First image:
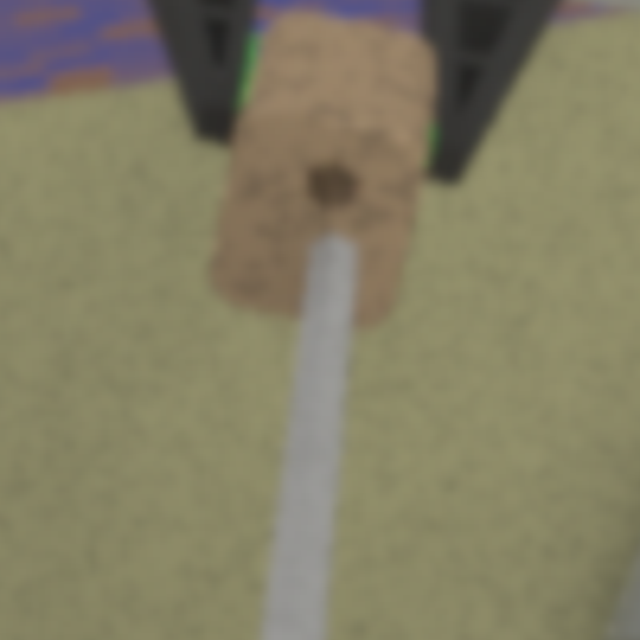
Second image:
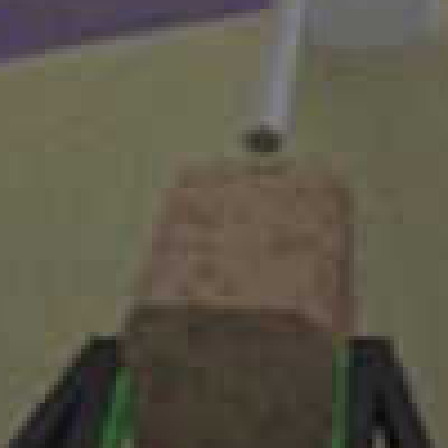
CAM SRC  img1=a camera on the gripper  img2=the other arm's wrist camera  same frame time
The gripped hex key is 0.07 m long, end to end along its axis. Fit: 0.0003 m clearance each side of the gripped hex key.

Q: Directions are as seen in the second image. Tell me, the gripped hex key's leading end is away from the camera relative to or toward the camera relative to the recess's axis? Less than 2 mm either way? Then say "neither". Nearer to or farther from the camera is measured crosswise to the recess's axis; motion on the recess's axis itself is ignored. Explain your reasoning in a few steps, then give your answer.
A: The second image: leading end at (262, 142), recess at (257, 219)
The first image: leading end at (334, 254), recess at (330, 190)
Let g be the gap along the axis, d the offset away from the second image's camera, and s the offset to the right in the second image
s ≈ -1.4 mm
In the second image it looks 7.2 mm out along the axis: 0.62 g - 0.79 d - 0.01 s = 7.2
In the first image it looks 4.8 mm out along the axis: 0.52 g + 0.83 d + 0.2 s = 4.8
Solving: g = 10.8 mm, d = -0.6 mm
Answer: neither

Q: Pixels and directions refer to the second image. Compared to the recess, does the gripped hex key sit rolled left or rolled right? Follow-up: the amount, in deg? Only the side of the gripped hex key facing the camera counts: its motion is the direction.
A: Unclear from this view: somewhere between 9° left and 19° right. I'd look again from closer, or from another side.

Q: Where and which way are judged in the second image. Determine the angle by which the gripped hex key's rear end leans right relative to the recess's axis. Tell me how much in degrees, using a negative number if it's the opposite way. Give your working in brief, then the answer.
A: Leading end at (262, 142)
20 mm back along its center line: (282, 40)
If it were straight, that would be at (289, 40)
The difference has a component of 6.6 px left
At about 8.94 px/mm, that's 6.6 / 8.94 = 0.7 mm
Its rear end leans asin(0.7 / 20) = 2° that way, so its leading end points right
Answer: -2
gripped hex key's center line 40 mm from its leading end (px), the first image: (294, 627)
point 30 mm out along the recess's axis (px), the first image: (288, 413)
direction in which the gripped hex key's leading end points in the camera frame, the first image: [-0.03, -0.40, 0.92]
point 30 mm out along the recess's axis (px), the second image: (299, 53)
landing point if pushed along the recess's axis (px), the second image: (244, 210)
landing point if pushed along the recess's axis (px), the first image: (347, 182)
